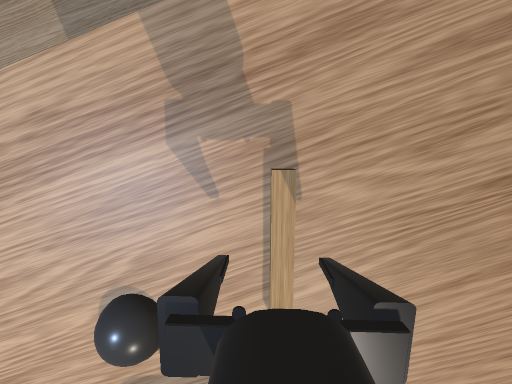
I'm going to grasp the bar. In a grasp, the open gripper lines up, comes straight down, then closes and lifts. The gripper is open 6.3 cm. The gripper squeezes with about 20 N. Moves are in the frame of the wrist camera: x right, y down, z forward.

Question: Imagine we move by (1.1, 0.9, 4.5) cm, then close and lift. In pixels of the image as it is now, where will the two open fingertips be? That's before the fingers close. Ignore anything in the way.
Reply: (247, 253) and (316, 255)

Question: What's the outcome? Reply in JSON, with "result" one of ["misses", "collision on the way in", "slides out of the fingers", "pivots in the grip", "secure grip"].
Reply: {"result": "secure grip"}
